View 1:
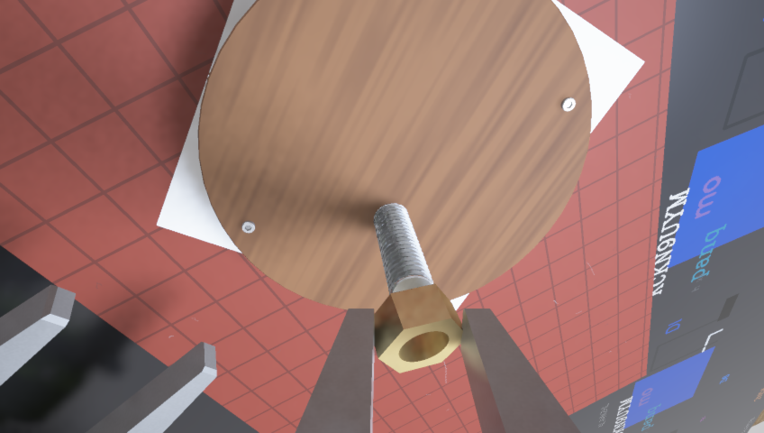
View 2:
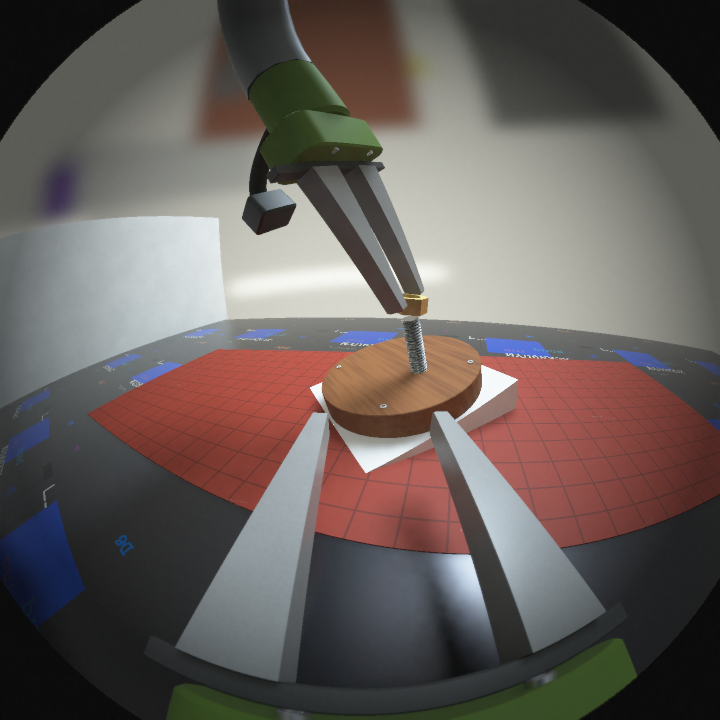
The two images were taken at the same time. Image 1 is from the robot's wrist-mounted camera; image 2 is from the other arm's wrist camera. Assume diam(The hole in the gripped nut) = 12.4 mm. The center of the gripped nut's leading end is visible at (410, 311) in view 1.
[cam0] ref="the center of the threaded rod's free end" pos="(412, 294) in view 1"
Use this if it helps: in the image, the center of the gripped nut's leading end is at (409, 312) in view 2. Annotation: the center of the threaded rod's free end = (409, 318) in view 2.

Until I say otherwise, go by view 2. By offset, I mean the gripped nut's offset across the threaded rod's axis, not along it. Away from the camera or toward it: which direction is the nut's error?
Toward the camera.
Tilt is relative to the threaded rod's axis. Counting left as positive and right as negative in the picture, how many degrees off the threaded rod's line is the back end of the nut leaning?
-15°
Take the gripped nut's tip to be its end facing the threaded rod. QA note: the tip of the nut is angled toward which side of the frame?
Left
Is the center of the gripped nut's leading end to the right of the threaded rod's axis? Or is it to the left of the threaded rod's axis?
Right
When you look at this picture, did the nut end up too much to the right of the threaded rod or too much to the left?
right
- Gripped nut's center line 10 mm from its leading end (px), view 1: (423, 346)
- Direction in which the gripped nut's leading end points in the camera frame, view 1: [-0.27, -0.66, 0.70]
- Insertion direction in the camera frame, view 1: [-0.13, -0.51, 0.85]
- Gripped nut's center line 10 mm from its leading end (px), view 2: (410, 296)
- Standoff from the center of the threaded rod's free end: 4 mm
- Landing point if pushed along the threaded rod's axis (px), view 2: (411, 318)
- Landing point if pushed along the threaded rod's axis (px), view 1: (407, 299)
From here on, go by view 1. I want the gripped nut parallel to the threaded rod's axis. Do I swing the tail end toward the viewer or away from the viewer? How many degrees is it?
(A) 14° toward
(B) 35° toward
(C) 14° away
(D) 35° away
A
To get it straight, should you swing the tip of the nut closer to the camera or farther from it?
farther
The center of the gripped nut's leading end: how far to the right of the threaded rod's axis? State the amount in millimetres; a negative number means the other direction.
-2
